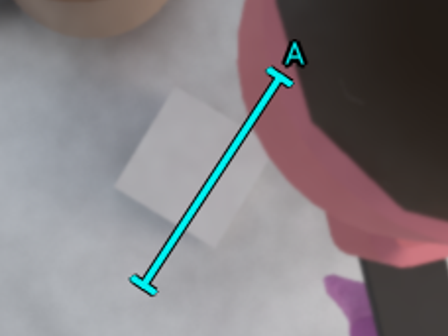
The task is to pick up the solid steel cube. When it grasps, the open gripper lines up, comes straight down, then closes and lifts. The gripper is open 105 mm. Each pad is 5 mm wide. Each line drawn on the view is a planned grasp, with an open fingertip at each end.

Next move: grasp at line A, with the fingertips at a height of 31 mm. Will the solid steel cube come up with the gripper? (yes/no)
yes
